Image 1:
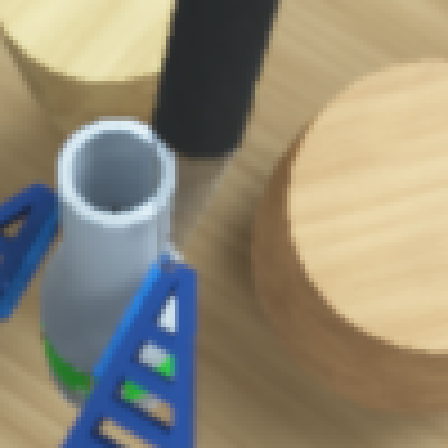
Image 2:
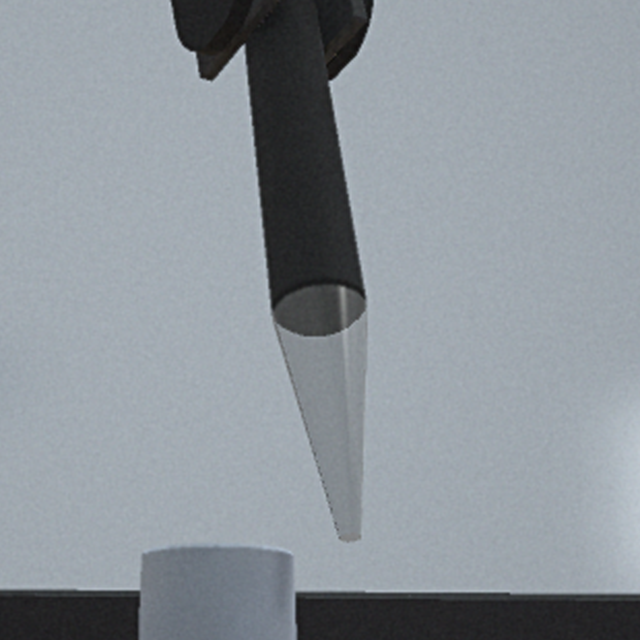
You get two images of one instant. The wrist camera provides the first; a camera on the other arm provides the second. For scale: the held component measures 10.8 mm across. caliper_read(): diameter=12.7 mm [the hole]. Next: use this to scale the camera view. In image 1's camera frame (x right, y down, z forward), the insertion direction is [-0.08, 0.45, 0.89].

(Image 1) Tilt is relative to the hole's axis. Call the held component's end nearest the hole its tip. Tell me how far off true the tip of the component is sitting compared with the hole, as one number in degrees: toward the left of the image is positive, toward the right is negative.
5°
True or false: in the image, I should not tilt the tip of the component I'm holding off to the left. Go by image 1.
True
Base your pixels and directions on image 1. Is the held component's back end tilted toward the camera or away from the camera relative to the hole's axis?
away
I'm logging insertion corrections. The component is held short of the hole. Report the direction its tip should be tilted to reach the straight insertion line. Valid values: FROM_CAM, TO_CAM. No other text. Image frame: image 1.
FROM_CAM
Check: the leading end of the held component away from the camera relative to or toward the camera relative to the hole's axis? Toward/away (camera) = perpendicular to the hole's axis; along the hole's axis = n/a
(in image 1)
toward
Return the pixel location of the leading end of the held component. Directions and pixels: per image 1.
(165, 267)
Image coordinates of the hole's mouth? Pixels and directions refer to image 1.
(116, 170)
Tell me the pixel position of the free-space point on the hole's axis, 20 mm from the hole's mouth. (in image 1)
(117, 100)
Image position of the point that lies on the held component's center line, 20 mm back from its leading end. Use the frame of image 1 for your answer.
(188, 167)
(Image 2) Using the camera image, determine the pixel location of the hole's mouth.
(217, 552)
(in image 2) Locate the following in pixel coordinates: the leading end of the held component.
(350, 537)
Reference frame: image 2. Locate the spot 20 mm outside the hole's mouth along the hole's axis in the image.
(217, 368)
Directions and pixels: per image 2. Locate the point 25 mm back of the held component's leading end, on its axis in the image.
(321, 326)
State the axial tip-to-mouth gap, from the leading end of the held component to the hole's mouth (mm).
0.4
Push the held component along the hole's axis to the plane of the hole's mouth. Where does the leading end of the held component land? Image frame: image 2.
(350, 542)
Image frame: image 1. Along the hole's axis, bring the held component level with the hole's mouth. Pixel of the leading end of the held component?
(165, 268)
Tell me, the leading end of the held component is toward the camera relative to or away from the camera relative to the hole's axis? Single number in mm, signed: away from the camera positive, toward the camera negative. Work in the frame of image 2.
-7.8
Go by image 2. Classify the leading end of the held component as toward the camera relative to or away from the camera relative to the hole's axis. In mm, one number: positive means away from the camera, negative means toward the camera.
-7.8
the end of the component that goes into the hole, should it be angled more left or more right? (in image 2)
left
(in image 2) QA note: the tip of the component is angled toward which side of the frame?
Right
